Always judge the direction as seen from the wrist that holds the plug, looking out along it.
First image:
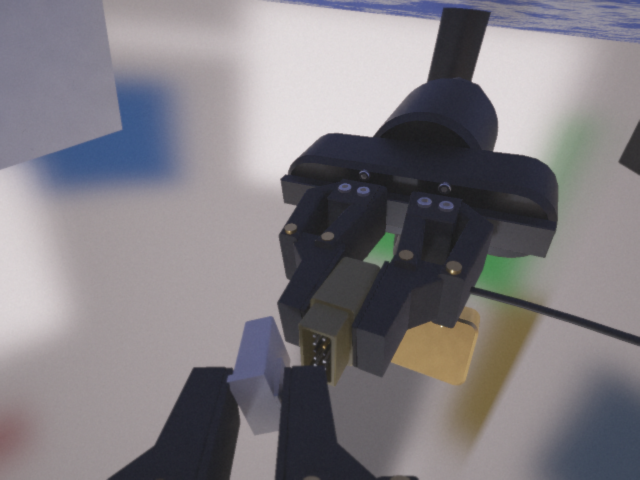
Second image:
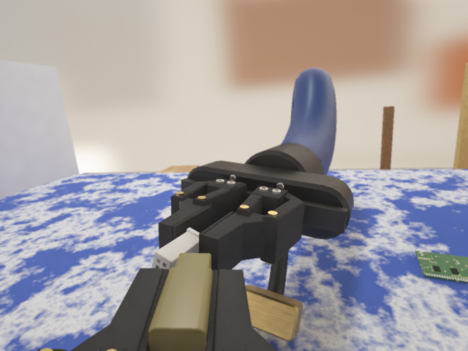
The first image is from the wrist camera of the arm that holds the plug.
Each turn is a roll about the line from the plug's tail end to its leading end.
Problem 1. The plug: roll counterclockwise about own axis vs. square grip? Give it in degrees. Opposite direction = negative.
+14.6

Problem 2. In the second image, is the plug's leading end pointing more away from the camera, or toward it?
Toward

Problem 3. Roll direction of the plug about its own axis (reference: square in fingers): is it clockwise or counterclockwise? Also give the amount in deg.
Counterclockwise, 14.6°

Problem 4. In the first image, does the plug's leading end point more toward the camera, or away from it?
Away
